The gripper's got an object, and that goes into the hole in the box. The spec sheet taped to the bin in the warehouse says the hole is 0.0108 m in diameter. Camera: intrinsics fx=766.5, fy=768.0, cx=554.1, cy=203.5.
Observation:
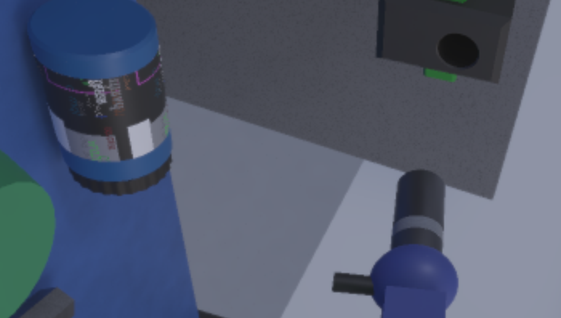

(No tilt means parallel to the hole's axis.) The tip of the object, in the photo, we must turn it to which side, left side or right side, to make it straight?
right
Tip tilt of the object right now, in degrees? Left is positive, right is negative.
+8°
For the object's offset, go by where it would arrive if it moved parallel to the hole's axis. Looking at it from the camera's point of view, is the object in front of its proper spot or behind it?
front
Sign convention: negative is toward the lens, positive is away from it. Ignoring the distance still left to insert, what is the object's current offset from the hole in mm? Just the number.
-1.8
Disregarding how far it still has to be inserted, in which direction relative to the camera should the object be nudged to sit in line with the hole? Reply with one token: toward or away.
away
